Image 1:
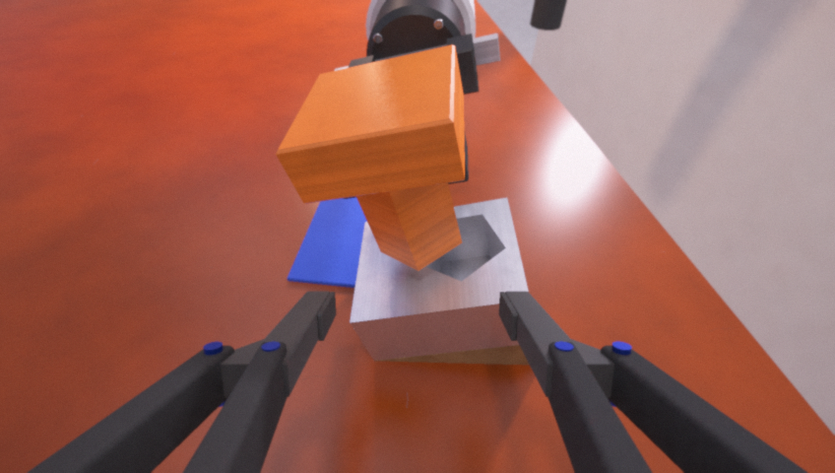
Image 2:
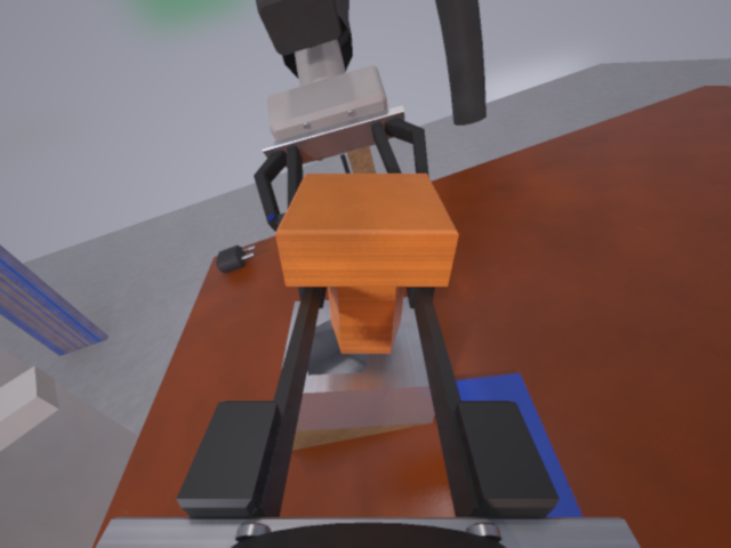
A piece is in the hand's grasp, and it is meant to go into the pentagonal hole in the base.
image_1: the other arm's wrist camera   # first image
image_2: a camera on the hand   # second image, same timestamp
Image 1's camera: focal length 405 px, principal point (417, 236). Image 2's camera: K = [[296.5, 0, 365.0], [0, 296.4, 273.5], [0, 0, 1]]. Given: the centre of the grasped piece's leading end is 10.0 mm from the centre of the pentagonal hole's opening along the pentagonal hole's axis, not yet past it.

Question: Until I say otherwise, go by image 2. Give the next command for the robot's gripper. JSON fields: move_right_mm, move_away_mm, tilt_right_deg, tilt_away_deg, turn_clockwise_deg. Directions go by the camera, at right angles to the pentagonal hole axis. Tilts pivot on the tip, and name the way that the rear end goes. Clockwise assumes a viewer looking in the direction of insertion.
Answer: {"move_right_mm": -16.2, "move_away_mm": -1.4, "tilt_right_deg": 0, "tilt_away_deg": 0, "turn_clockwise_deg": -3}
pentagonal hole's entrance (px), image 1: (458, 244)
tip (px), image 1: (421, 237)
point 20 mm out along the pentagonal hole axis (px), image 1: (451, 214)
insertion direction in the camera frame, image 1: [0.23, 0.69, 0.68]
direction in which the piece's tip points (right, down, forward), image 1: [0.24, 0.69, 0.68]
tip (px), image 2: (366, 328)
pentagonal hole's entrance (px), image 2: (336, 344)
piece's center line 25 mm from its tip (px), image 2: (366, 292)
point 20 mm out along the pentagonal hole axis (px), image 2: (334, 318)
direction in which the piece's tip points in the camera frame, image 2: [0.00, 0.81, 0.59]
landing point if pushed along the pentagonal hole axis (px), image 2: (366, 341)
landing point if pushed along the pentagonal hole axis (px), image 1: (426, 251)
